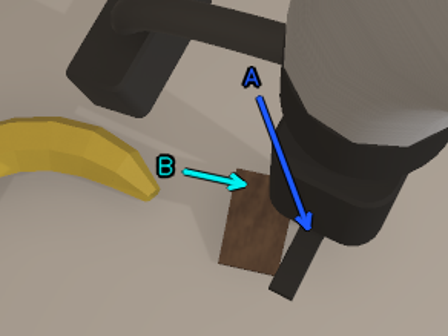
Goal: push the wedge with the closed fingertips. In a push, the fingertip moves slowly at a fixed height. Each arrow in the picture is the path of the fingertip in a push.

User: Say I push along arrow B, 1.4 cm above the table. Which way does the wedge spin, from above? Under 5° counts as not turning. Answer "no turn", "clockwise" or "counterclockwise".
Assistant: clockwise
